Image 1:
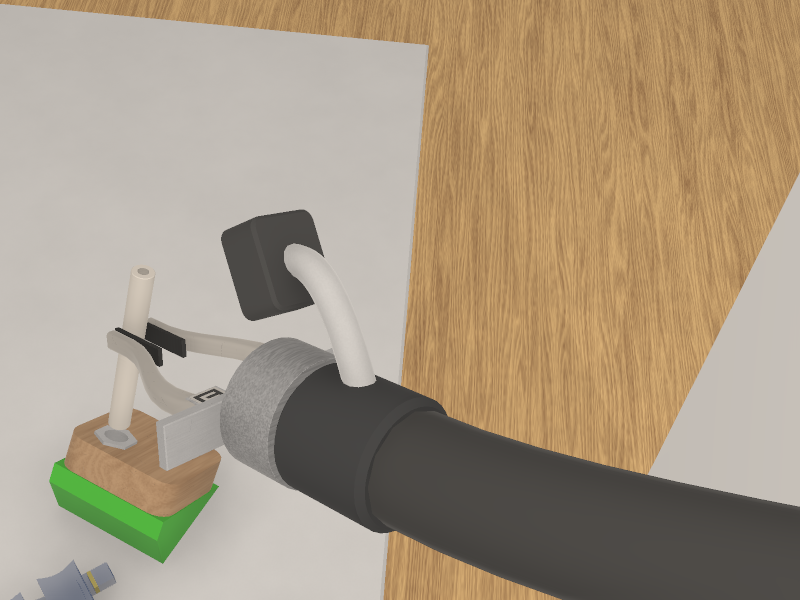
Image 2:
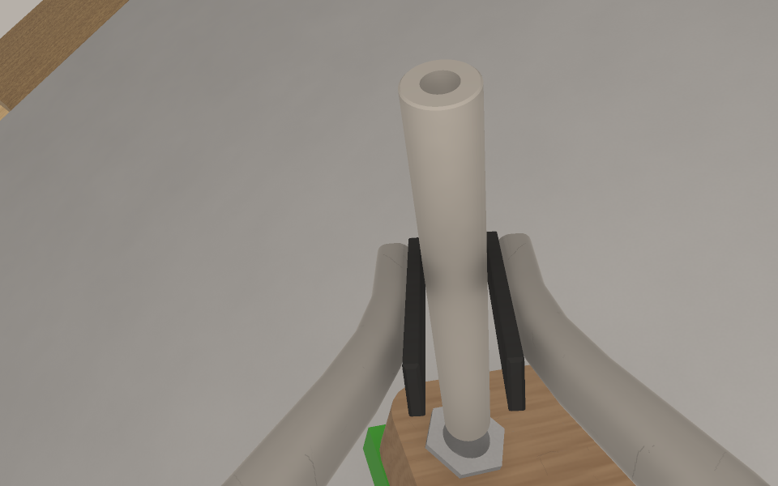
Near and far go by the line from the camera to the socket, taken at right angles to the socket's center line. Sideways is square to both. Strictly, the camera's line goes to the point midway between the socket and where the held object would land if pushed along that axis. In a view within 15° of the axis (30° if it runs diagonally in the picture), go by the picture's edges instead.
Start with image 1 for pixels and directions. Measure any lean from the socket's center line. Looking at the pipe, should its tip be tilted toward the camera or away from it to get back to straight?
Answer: toward
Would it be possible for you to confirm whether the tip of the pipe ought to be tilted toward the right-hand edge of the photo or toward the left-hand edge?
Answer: It ought to be tilted toward the left-hand edge.
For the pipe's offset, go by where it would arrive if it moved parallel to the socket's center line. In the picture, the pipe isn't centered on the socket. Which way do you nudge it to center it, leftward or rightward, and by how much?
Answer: Rightward, 0.7 mm
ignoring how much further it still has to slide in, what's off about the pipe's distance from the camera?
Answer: it's too close
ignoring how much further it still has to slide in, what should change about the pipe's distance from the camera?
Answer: make it farther
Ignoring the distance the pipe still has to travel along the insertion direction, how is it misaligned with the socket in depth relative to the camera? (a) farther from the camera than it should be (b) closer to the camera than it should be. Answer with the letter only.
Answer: b
